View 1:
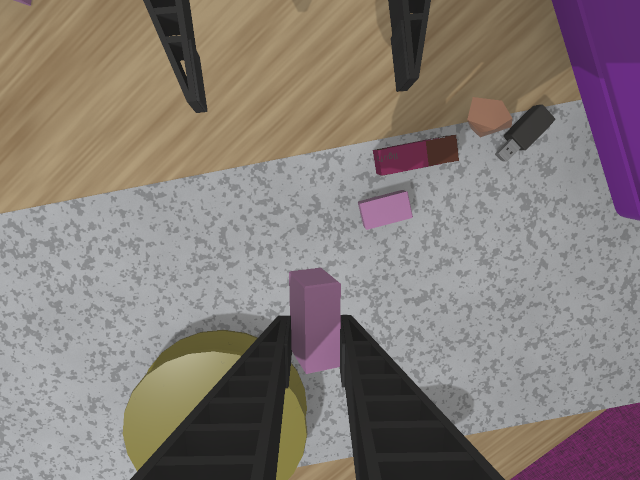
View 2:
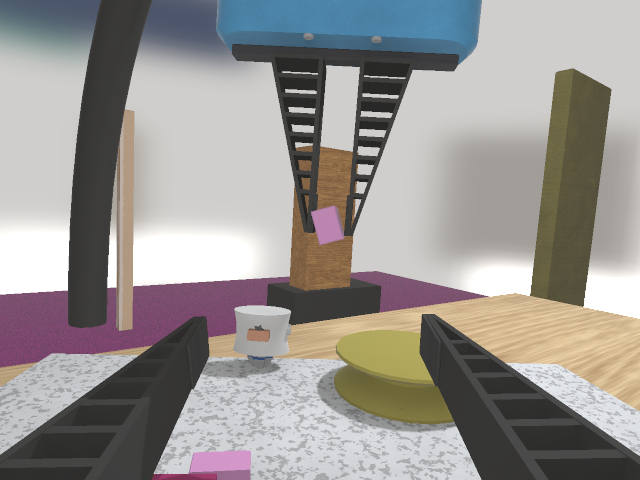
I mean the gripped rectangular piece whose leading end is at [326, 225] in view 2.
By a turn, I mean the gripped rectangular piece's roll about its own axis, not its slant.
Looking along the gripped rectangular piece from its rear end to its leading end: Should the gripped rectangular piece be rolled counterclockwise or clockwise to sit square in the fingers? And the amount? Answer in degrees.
counterclockwise, 20 degrees
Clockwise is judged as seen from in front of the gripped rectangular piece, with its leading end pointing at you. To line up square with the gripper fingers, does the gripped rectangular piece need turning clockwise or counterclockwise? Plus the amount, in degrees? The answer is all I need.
clockwise, 20 degrees
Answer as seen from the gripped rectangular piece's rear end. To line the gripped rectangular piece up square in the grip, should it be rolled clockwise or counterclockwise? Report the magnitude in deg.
counterclockwise, 20 degrees
